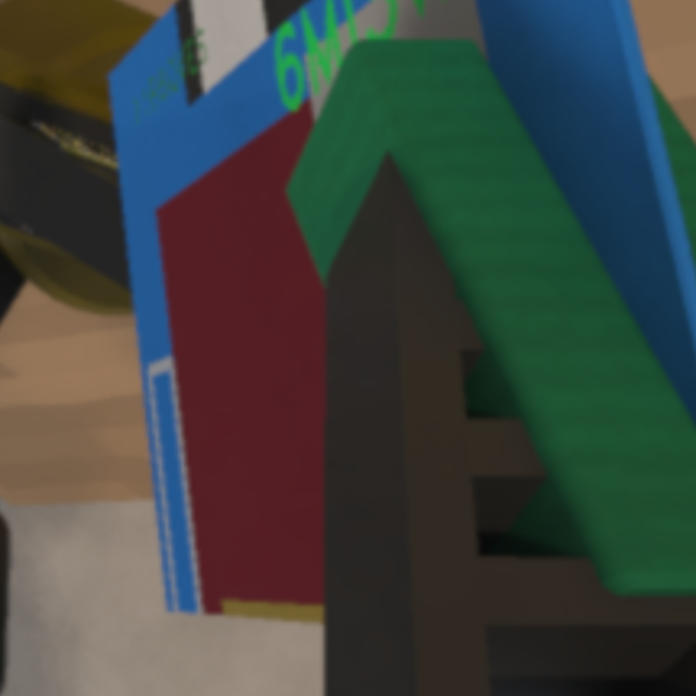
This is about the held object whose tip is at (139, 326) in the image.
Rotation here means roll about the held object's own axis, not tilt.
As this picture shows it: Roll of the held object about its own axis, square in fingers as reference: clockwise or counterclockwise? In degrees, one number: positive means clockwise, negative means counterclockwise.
0
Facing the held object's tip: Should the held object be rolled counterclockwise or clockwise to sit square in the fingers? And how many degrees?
0°
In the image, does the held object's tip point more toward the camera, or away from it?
Away
